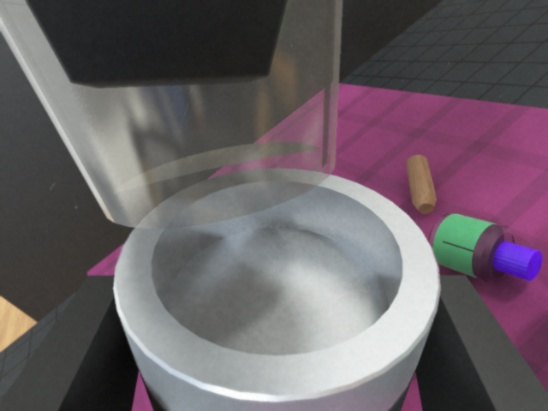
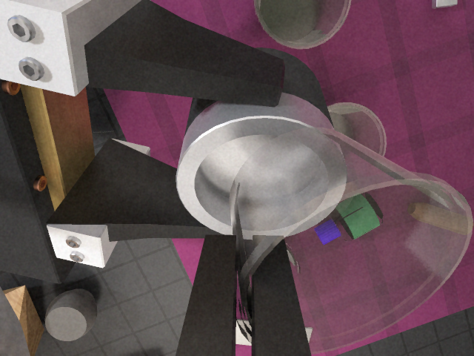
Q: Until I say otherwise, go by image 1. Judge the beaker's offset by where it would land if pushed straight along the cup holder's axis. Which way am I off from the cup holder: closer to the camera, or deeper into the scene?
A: Deeper into the scene.
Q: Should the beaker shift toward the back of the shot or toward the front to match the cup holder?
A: Toward the front
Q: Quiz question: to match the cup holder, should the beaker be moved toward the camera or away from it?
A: Toward it
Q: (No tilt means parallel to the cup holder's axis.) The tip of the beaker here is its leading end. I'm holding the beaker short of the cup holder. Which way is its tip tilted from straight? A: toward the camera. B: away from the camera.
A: A
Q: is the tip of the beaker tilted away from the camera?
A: no
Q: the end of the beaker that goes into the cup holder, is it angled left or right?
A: right
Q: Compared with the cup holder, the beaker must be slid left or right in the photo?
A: Right
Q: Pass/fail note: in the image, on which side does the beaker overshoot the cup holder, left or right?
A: Left
